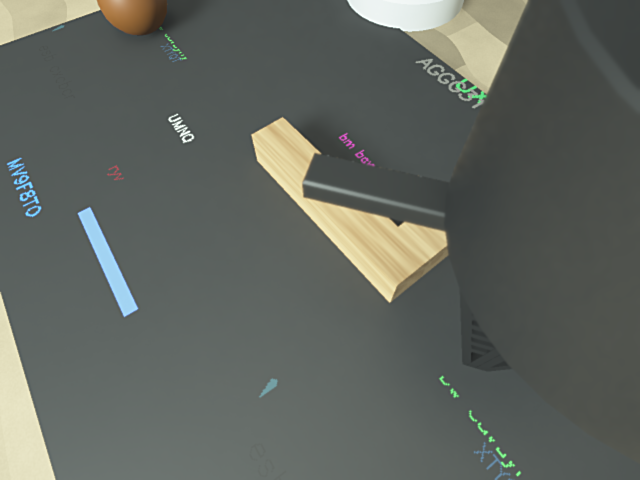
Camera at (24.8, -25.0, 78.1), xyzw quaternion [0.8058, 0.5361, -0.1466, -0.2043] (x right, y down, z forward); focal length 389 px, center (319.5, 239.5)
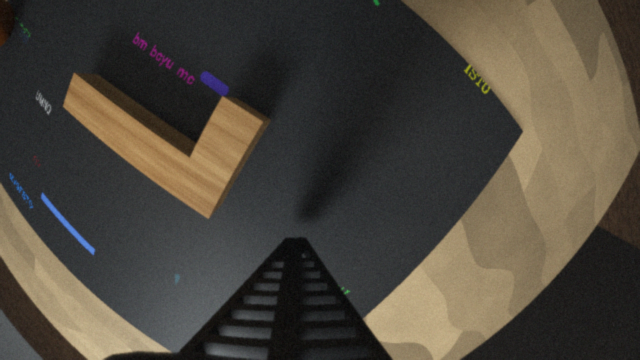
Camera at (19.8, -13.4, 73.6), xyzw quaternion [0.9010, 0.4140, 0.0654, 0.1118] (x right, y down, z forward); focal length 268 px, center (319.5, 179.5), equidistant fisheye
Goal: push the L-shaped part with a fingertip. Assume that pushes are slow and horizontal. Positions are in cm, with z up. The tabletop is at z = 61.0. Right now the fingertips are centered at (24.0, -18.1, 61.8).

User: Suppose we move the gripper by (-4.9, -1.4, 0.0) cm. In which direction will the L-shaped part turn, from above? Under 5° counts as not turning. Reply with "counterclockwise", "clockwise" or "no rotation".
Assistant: no rotation

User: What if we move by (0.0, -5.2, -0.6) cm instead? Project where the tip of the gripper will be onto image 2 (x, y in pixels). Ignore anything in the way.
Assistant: (232, 284)

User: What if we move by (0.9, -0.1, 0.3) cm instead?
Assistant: (306, 257)

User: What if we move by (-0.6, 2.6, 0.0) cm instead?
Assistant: (328, 201)
